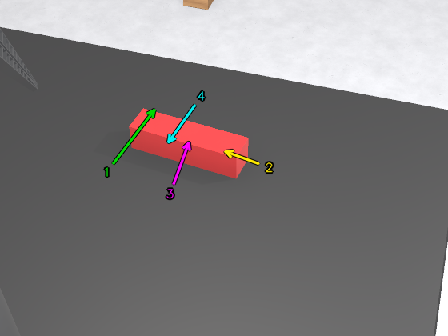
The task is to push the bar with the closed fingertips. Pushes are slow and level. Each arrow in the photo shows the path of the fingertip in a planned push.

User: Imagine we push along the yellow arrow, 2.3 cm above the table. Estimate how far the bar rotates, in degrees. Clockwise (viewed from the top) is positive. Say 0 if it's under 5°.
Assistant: 0

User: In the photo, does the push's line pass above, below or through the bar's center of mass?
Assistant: Through it

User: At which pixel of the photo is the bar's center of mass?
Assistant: (188, 142)

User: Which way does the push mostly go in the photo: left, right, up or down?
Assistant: left

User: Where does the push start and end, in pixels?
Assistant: From (258, 163) to (225, 151)
